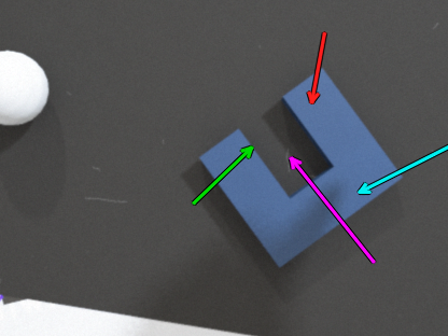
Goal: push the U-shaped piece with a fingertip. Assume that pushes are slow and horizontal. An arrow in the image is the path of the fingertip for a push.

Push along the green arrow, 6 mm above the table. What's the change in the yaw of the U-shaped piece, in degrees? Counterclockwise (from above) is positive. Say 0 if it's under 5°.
-24
